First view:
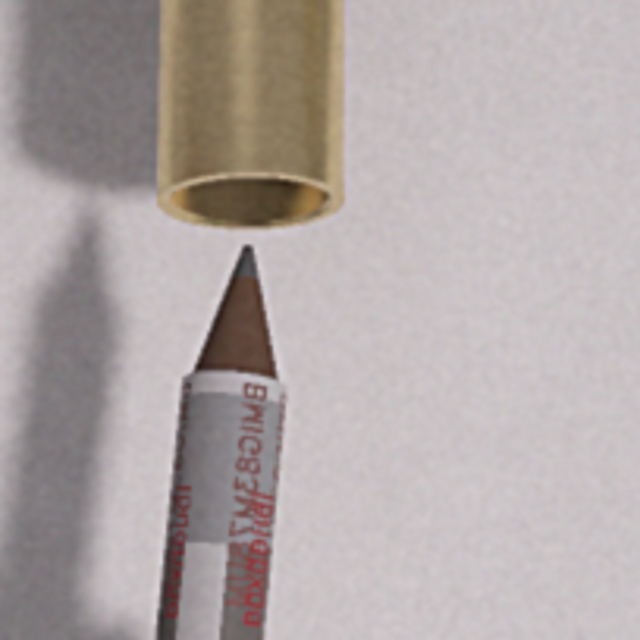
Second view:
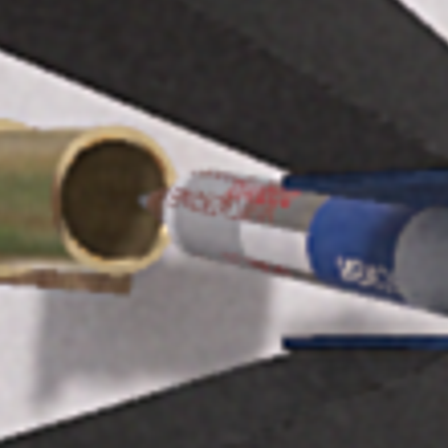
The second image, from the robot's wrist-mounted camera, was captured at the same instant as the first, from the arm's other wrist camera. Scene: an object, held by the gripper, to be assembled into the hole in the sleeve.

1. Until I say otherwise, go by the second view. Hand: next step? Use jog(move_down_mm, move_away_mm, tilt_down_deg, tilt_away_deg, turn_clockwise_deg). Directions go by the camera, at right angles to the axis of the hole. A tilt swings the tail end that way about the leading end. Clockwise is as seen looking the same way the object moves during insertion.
jog(-0.1, -1.4, -5, 3, 0)
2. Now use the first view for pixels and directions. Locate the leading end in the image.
[248, 246]
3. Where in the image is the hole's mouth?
[250, 203]
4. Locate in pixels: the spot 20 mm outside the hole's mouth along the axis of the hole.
[248, 371]
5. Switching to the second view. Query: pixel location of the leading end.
[143, 200]
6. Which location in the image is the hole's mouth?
[118, 199]
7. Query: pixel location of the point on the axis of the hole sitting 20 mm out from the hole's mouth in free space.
[194, 201]
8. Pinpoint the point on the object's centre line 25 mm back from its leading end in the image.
[235, 219]
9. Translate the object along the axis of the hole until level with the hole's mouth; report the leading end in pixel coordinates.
[126, 200]
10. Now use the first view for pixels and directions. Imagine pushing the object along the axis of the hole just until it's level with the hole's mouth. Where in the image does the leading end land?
[248, 207]
